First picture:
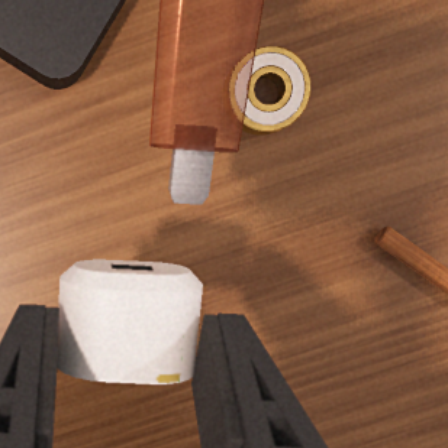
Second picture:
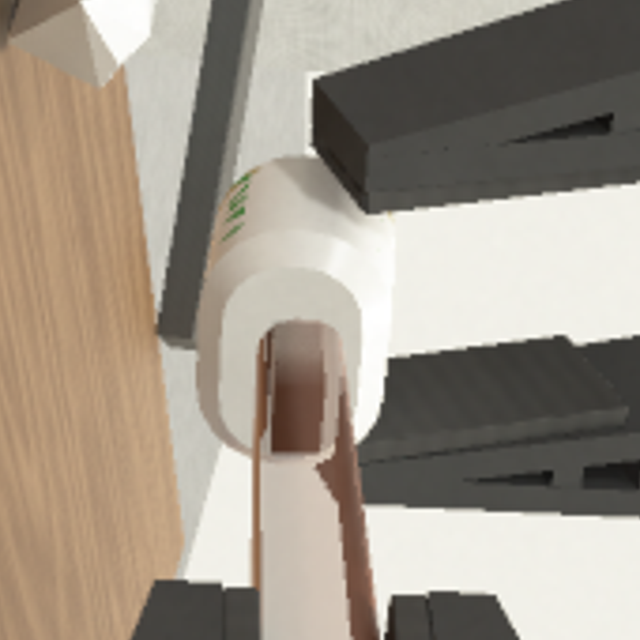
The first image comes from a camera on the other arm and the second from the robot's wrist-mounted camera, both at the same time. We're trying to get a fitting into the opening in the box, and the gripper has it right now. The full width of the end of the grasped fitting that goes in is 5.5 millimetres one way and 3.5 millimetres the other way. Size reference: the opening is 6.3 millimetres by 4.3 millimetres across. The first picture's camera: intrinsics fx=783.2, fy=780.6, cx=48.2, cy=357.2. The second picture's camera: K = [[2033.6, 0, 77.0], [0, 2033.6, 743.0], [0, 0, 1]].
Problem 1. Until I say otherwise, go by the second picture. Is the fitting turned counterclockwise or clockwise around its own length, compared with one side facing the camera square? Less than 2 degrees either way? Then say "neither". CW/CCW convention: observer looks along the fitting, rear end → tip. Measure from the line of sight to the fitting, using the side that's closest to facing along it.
Clockwise

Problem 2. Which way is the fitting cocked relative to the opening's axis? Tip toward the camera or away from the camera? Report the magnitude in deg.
1 degree away
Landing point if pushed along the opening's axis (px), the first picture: (180, 269)

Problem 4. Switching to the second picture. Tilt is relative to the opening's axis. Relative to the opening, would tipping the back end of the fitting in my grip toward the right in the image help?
No
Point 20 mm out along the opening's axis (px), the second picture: (275, 501)
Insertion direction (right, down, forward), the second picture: [0.14, -0.64, 0.75]
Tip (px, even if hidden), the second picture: (293, 346)
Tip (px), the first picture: (186, 202)
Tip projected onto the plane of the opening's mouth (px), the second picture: (301, 283)
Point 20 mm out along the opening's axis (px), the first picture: (141, 130)

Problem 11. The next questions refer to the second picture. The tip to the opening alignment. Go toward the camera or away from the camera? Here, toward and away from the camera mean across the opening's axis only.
Away

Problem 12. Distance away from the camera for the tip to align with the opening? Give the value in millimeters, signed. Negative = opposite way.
7.4
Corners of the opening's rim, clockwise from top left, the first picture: (110, 263), (151, 265), (153, 270), (111, 268)
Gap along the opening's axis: 10.1 mm
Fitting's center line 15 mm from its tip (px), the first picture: (199, 95)
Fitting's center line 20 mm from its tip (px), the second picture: (302, 489)
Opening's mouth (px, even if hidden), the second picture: (292, 365)
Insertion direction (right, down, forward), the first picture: [-0.04, 0.96, 0.29]
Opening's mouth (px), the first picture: (131, 267)

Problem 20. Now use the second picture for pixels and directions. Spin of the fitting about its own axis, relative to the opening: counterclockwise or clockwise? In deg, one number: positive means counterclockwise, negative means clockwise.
0
